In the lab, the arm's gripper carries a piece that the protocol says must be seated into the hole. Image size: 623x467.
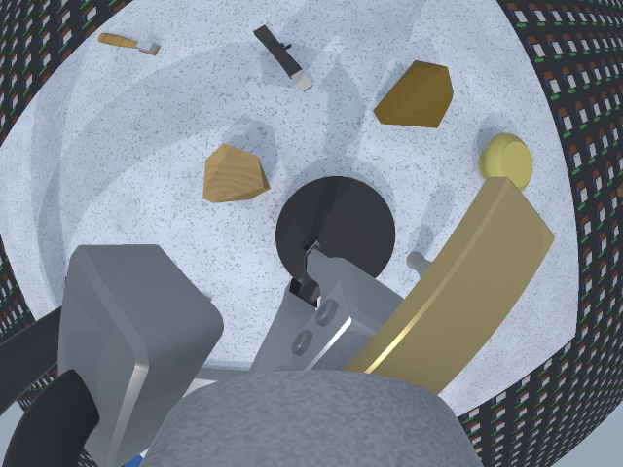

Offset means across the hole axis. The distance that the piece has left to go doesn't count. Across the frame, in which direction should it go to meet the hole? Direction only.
left

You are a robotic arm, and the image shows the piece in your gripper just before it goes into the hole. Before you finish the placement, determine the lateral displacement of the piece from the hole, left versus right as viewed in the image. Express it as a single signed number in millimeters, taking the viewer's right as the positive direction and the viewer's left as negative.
+3.4 mm

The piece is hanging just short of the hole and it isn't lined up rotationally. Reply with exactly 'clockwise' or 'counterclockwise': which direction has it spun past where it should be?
clockwise

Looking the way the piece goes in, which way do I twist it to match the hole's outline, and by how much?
Counterclockwise, 7°

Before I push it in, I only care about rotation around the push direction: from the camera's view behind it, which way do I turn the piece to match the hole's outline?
Counterclockwise
